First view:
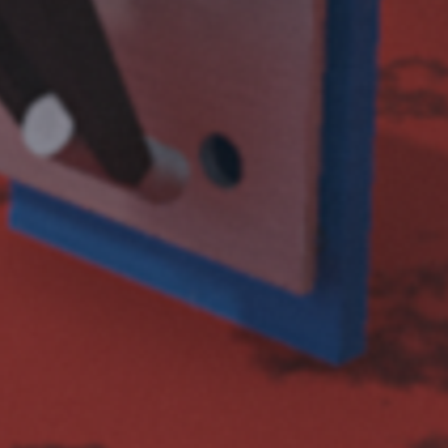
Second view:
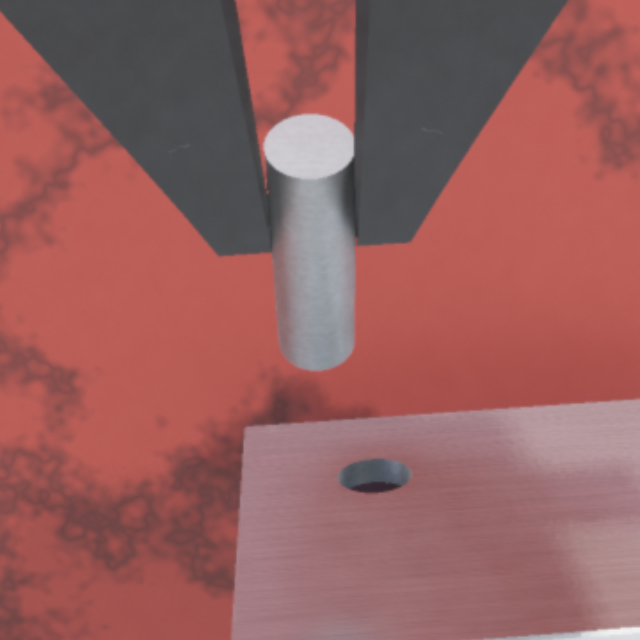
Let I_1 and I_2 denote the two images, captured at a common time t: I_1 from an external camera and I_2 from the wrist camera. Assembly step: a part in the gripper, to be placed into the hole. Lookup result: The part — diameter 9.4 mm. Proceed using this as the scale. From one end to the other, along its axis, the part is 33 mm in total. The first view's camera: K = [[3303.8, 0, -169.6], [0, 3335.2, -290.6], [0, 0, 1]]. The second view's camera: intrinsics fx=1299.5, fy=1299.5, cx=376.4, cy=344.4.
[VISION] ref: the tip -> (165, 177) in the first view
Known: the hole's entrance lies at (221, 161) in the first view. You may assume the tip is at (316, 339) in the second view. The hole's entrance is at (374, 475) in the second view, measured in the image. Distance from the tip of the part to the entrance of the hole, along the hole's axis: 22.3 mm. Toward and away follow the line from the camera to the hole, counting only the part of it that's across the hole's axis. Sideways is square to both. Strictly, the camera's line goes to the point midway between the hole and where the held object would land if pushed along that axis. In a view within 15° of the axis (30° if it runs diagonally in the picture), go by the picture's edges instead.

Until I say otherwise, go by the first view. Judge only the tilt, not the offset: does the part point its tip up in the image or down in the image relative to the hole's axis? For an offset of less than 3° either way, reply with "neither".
Down
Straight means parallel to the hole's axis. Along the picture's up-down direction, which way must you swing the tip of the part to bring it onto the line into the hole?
Upward
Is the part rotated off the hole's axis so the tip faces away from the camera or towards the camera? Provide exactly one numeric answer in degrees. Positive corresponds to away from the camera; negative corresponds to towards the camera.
18
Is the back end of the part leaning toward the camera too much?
Yes
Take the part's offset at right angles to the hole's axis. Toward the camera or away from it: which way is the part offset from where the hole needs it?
Toward
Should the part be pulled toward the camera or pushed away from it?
pushed
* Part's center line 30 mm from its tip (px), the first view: (58, 130)
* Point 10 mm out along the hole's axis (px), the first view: (182, 177)
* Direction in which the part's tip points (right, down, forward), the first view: [0.63, 0.34, 0.69]
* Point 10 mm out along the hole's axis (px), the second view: (371, 407)
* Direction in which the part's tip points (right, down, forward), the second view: [-0.02, 0.60, 0.80]
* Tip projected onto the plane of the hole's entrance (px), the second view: (327, 499)
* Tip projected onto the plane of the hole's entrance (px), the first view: (252, 139)
